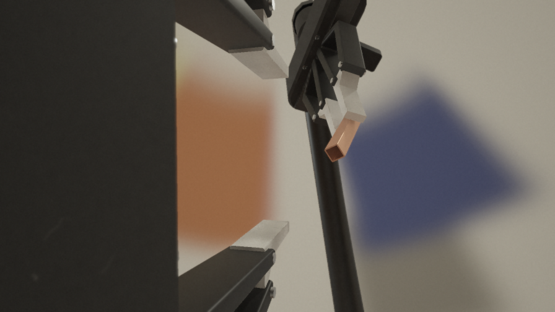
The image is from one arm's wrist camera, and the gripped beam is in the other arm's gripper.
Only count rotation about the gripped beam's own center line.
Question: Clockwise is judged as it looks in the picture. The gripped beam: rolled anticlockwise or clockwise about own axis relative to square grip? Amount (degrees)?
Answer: Clockwise, 31°
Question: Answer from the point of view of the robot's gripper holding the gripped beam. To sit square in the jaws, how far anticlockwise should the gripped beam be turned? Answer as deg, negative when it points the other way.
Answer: -31
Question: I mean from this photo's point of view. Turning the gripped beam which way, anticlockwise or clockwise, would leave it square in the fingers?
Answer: Anticlockwise
